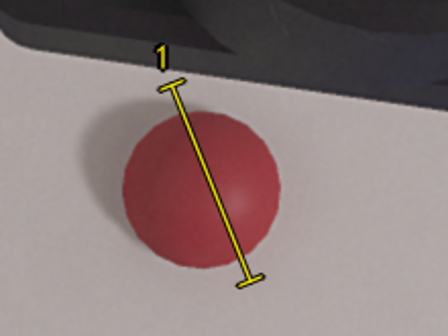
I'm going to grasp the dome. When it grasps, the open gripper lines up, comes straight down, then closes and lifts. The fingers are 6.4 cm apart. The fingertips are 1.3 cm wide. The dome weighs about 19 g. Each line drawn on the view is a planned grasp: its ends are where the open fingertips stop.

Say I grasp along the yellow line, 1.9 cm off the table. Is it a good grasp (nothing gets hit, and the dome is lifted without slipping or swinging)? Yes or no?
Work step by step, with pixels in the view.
Open fingertips: (171, 85) and (250, 281)
Way in: clear.
The fingers overlap it by 0.6 cm from their tips.
They meet a corner or a slope.
That's too steep for friction to hold.
Answer: No
